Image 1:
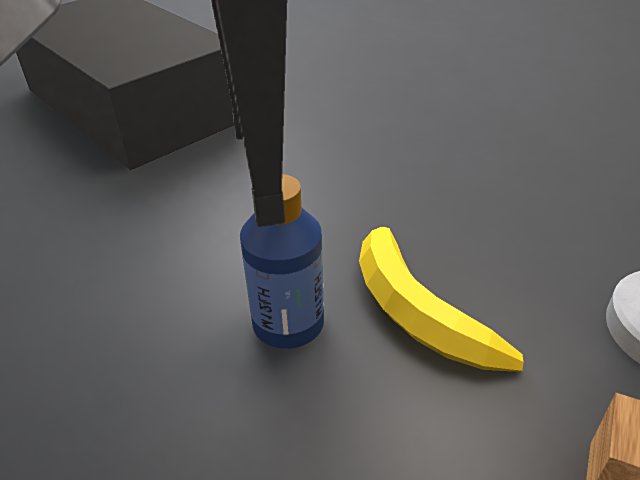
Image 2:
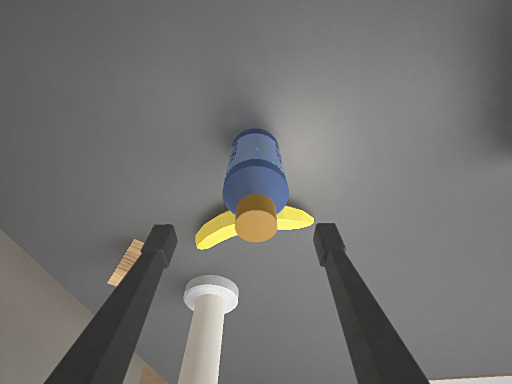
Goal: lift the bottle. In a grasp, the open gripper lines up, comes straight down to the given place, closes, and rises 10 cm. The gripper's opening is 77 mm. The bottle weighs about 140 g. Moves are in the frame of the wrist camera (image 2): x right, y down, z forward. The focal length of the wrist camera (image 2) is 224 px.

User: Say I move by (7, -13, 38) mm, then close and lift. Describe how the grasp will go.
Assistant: It's held firmly, and lifts cleanly.

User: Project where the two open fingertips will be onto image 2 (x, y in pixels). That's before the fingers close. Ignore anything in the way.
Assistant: (204, 205) and (309, 204)

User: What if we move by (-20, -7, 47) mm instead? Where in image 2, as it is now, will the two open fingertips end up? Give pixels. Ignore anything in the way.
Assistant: (172, 212) and (272, 211)

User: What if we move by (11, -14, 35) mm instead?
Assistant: (208, 204) and (316, 203)

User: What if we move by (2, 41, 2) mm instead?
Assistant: (180, 305) and (315, 303)

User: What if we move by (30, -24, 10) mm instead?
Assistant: (231, 191) and (359, 190)

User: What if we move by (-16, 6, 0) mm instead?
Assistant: (147, 243) and (285, 242)

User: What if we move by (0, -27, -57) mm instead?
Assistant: (109, 178) and (362, 177)
